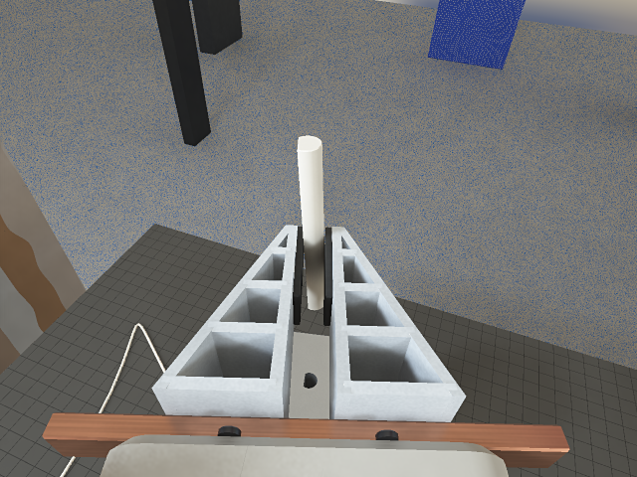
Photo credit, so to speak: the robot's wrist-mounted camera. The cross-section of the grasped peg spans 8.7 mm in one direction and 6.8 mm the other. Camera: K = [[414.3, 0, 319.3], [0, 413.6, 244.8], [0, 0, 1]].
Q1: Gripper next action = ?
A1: Swing the grasped peg's tail end 3° right, pivoting on its lower end. Turn it 6° clockwise, as seen from its tail end. Shift the grasped peg 1.4 mm left and 5.1 mm away from the camera. Then push it straight in.
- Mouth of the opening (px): (309, 380)
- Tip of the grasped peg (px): (314, 301)
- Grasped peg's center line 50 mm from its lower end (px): (309, 201)
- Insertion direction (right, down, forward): [-0.03, 0.72, 0.70]
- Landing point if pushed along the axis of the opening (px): (311, 389)
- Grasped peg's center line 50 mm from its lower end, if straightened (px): (318, 203)
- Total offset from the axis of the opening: 5.3 mm
